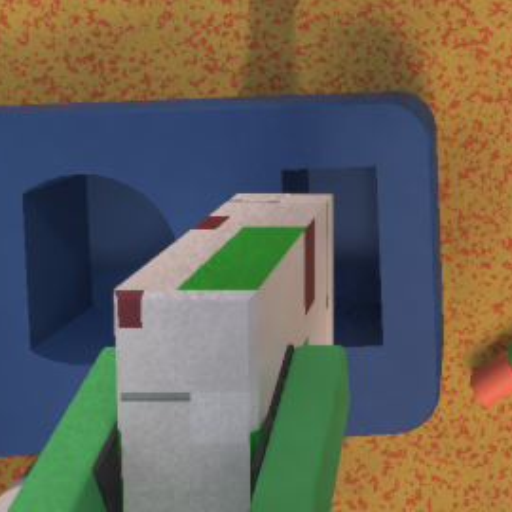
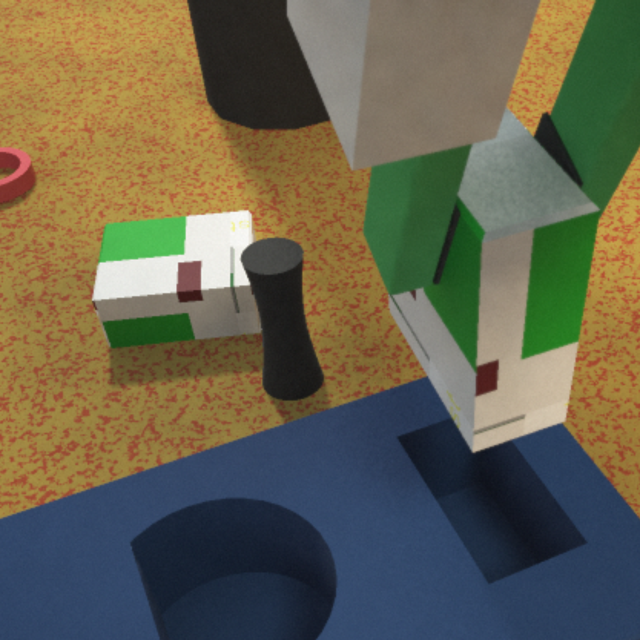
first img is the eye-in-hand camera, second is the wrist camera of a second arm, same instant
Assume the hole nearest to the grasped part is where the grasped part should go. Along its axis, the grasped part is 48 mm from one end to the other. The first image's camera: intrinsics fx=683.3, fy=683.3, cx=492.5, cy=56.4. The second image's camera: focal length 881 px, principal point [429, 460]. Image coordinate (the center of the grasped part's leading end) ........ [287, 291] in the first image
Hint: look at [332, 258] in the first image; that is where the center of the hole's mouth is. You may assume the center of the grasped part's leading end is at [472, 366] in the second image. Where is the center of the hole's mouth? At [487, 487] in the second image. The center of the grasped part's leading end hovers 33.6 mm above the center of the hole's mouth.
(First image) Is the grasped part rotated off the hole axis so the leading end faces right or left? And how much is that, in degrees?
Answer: Right, 1°
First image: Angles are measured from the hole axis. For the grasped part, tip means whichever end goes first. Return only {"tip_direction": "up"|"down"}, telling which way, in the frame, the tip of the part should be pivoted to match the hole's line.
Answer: {"tip_direction": "down"}
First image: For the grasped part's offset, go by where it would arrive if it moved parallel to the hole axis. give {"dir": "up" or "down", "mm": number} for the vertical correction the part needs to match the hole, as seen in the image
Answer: {"dir": "down", "mm": 4}
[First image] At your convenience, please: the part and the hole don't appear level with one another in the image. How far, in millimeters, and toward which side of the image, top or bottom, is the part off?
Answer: Toward the top, 4 mm
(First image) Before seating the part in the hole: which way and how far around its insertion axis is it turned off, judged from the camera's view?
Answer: clockwise 3°
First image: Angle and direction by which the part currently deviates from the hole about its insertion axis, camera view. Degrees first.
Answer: 3° clockwise
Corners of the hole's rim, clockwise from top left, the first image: [281, 170], [376, 166], [383, 345], [288, 350]
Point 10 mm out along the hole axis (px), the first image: [324, 271]
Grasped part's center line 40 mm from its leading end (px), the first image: [209, 407]
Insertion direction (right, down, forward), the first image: [-0.04, -0.02, 1.00]
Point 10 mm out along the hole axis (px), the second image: [488, 457]
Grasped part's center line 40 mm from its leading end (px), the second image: [479, 190]
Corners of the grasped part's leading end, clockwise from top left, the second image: [395, 316], [470, 294], [557, 422], [475, 450]
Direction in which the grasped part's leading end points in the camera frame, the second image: [0.01, 0.62, 0.78]
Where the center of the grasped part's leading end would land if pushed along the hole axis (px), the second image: [468, 478]
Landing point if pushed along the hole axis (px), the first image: [321, 242]
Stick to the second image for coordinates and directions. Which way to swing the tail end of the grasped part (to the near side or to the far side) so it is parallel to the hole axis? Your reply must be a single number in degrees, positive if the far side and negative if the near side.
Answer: 3
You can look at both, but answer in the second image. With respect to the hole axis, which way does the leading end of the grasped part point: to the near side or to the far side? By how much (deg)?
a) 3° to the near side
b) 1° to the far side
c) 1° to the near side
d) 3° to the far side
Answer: d
